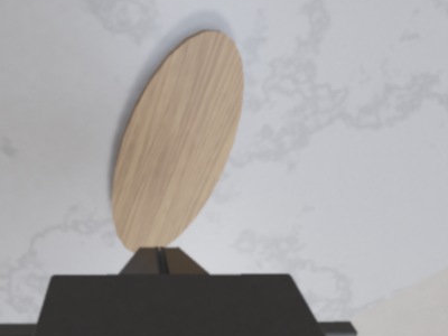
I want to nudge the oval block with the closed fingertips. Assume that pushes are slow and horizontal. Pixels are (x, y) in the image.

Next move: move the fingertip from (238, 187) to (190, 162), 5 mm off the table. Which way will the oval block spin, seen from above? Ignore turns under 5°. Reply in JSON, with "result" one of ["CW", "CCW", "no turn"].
{"result": "no turn"}
